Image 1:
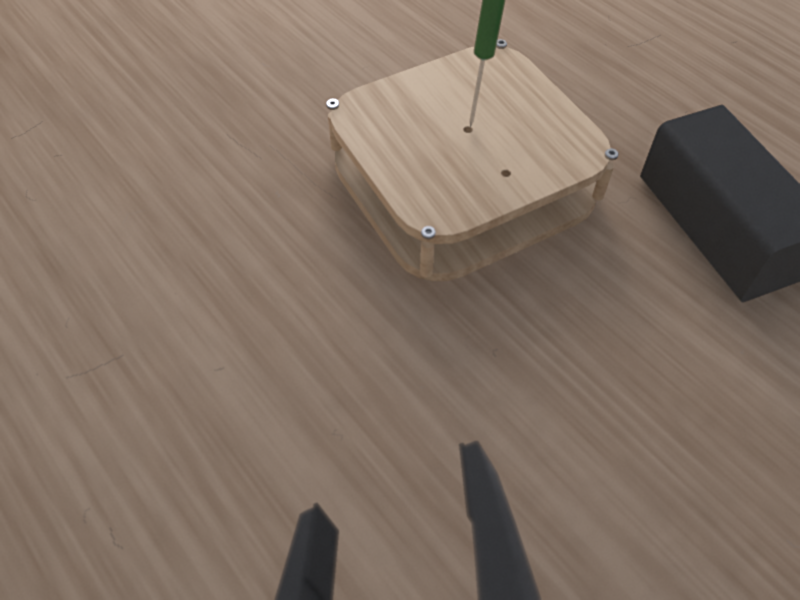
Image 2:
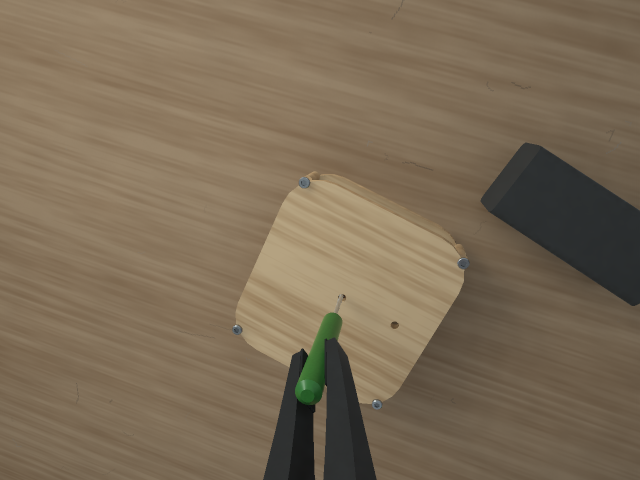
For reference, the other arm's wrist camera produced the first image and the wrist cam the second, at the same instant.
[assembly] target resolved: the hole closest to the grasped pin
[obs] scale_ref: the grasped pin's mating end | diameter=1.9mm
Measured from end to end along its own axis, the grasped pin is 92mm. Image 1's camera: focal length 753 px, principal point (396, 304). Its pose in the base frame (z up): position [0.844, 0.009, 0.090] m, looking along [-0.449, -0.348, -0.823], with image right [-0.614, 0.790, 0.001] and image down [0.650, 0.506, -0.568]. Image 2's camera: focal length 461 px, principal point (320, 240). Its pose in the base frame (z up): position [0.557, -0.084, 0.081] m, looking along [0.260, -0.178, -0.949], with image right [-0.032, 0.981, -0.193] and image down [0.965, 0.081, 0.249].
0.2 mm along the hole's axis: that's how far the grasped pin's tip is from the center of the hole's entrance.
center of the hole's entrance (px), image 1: (467, 129)
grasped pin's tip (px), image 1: (470, 126)
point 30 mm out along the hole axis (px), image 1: (474, 69)
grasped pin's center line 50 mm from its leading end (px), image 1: (490, 18)
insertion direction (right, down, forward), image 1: [0.00, 0.57, 0.82]
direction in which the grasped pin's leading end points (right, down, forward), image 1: [-0.06, 0.58, 0.81]
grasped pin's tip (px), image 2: (342, 294)
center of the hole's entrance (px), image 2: (342, 298)
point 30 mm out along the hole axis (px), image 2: (331, 324)
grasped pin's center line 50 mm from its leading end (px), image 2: (327, 336)
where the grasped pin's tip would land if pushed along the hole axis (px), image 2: (342, 294)
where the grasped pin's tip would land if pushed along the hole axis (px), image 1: (470, 126)

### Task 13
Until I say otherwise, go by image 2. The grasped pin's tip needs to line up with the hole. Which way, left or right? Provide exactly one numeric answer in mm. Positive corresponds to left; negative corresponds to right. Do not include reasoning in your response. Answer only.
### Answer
-0.7

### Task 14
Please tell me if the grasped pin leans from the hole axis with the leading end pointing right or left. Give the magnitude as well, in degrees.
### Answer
left, 1 deg

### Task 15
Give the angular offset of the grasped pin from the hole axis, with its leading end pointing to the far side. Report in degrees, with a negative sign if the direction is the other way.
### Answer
+4

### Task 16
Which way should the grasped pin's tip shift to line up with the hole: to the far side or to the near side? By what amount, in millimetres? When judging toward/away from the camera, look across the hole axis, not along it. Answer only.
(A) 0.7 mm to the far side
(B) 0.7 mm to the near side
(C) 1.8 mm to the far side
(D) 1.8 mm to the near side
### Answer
C

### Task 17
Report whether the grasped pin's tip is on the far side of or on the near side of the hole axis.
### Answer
near side

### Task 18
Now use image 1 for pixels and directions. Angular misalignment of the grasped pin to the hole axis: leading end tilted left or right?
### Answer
left

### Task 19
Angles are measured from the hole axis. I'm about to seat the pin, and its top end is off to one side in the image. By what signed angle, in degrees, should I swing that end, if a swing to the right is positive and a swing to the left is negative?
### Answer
-3°
